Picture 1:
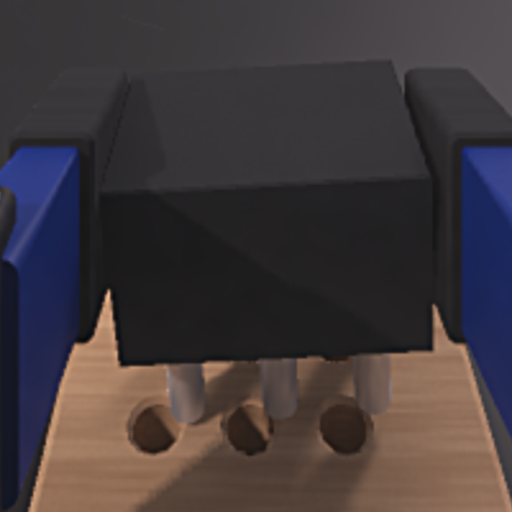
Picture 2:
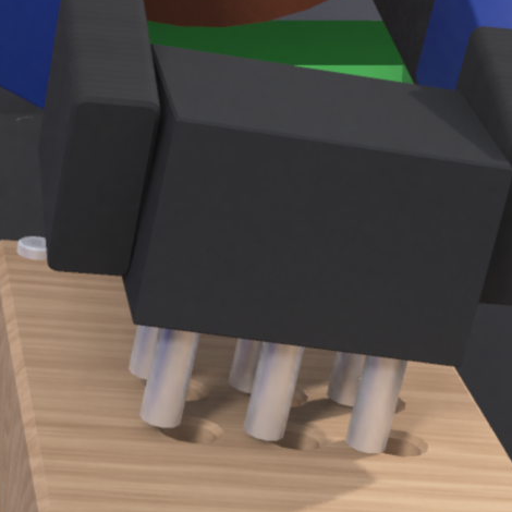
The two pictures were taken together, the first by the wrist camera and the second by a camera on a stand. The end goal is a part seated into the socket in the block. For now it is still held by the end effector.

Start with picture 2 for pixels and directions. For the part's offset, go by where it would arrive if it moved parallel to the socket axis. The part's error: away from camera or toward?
Toward the camera.
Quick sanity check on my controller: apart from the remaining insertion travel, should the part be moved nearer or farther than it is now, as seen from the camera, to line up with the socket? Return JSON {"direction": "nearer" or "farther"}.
{"direction": "farther"}
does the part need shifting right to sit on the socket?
yes
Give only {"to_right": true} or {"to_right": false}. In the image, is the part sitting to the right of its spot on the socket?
{"to_right": false}
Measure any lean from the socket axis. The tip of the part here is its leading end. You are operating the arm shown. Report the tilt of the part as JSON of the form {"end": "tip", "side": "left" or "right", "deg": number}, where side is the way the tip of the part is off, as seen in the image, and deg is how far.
{"end": "tip", "side": "left", "deg": 4}
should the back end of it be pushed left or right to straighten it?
left
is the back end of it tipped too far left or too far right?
right
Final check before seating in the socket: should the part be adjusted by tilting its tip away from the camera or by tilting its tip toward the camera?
It should be adjusted by tilting its tip 2° toward the camera.
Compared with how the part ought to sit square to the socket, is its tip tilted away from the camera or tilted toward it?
Away from the camera
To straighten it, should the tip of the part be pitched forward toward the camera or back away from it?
The tip should be pitched forward toward the camera.
